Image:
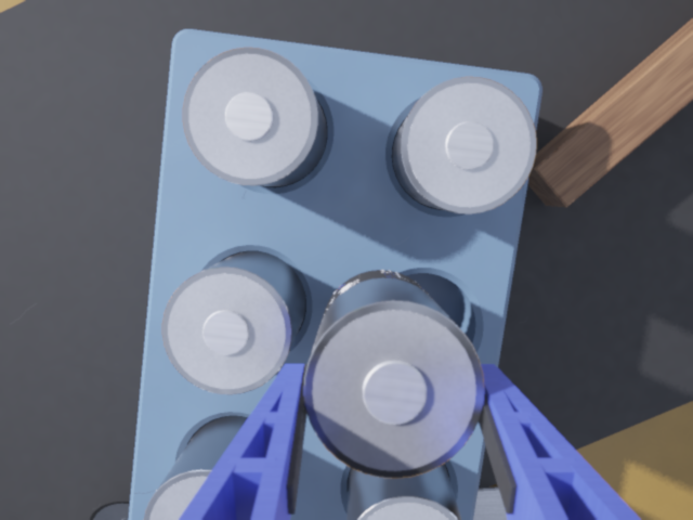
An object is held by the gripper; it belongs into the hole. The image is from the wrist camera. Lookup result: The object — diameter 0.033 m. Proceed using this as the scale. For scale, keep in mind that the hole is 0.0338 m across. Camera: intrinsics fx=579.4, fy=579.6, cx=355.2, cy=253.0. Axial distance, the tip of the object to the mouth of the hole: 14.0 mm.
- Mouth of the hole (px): (422, 327)
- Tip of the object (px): (380, 326)
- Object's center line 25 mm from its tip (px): (384, 346)
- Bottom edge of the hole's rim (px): (422, 380)
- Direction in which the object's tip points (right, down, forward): [0.00, -0.07, 1.00]
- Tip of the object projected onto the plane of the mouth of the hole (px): (378, 316)
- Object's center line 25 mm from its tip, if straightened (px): (383, 351)
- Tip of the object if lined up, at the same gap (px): (427, 339)
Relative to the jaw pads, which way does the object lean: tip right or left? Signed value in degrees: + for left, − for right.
0.0
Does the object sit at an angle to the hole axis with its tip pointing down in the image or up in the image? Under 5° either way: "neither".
neither
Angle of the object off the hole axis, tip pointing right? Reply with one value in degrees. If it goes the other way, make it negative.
-0.5
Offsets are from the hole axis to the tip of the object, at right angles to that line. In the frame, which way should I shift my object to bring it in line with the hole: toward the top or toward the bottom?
bottom
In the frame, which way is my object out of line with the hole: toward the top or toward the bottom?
top
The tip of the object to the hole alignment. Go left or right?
Right
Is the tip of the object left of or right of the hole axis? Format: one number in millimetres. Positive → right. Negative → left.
-13.7
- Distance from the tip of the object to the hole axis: 14.2 mm
